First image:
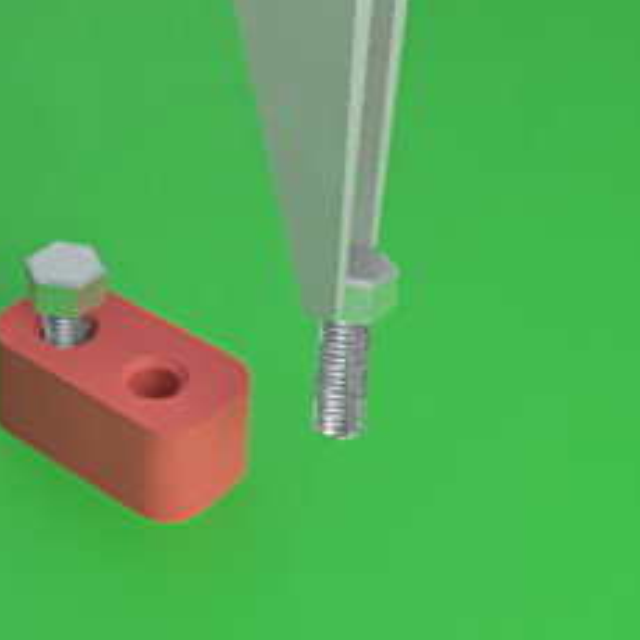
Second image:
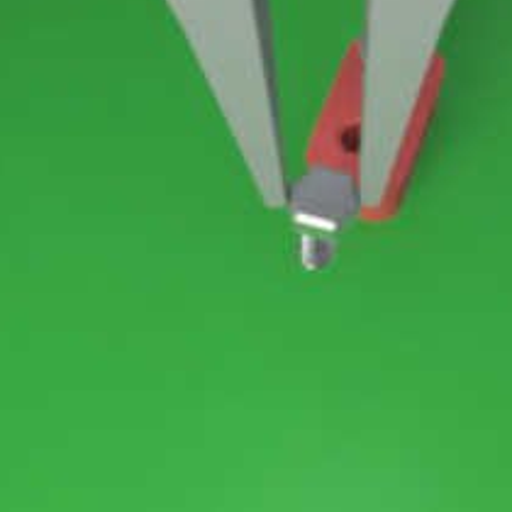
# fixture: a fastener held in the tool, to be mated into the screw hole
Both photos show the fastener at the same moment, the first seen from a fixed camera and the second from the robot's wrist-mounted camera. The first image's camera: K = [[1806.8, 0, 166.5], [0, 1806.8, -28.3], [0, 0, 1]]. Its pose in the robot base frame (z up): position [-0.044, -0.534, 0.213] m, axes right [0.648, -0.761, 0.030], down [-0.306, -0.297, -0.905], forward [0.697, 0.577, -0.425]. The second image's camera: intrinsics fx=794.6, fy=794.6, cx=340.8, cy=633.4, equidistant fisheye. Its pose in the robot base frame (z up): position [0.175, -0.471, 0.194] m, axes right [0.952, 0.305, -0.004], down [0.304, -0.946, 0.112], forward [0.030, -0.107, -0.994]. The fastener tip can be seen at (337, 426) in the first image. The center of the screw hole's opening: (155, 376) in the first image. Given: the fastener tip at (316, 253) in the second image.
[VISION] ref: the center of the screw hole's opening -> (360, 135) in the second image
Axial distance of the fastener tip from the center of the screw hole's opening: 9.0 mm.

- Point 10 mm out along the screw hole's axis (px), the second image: (361, 115)
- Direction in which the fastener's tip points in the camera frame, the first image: [-0.04, 0.94, 0.34]
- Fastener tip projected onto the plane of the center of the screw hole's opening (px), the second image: (317, 266)
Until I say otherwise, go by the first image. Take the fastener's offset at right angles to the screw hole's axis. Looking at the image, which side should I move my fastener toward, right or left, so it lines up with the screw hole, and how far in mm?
Left, 30 mm
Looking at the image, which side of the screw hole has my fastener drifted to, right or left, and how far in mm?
Right, 30 mm
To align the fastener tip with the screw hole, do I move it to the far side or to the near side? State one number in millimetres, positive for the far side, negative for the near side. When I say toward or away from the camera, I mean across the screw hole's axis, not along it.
+21
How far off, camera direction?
21 mm too close to the camera.
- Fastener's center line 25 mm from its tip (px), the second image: (323, 204)
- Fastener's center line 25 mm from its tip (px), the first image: (349, 286)
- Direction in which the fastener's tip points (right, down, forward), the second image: [-0.08, -0.09, 0.99]
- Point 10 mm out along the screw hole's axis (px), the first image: (156, 328)
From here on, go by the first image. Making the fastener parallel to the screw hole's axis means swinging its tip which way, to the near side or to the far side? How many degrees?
Far side, 5°
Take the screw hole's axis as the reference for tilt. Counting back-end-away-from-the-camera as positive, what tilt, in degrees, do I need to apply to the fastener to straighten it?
-5 degrees
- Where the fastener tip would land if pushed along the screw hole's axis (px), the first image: (333, 470)
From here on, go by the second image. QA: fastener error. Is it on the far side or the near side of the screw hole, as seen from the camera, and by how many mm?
Near side, 35 mm
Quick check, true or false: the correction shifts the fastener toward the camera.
False
